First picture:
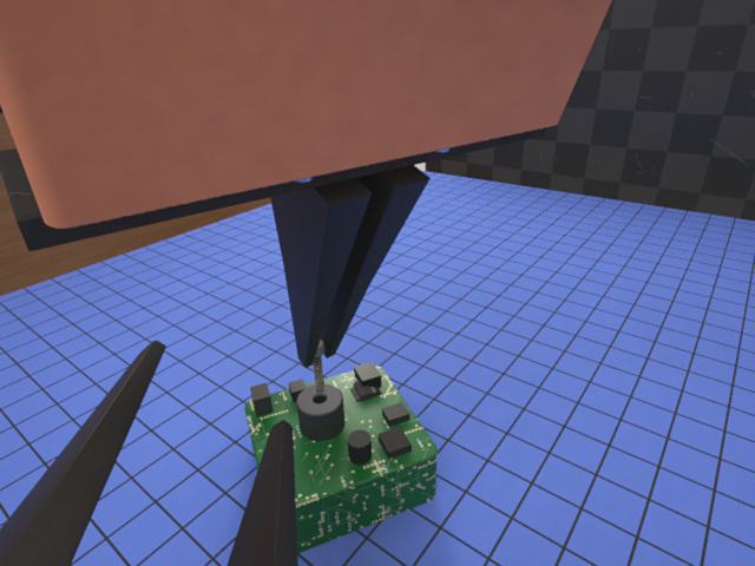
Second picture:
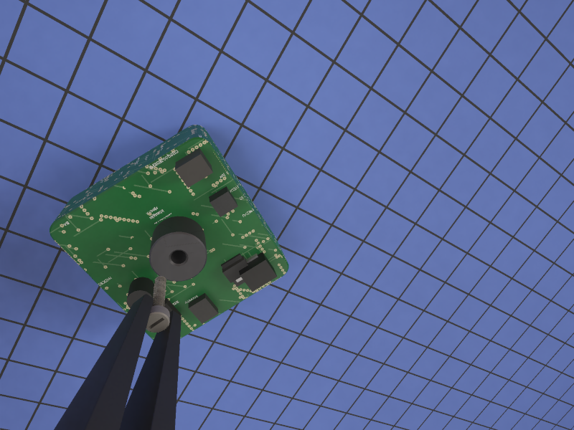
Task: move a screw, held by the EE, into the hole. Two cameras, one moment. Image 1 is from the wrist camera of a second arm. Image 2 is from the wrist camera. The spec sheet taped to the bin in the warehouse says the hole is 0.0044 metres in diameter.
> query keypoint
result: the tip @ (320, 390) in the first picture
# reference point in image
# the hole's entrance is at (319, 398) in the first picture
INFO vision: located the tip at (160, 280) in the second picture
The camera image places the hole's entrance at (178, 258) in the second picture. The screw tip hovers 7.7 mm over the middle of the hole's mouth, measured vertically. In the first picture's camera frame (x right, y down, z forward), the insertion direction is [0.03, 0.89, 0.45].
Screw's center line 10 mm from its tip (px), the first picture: (317, 365)
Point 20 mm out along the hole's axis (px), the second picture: (177, 297)
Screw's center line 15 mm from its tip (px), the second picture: (157, 314)
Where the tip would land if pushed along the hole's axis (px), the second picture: (162, 266)
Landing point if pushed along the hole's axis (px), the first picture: (322, 408)
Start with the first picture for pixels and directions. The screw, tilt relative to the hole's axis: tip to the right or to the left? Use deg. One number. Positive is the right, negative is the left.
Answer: 0
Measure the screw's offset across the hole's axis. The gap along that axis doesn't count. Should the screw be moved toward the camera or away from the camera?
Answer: away from the camera
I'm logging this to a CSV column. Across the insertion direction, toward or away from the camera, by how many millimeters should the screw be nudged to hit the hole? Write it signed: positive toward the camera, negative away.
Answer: -5
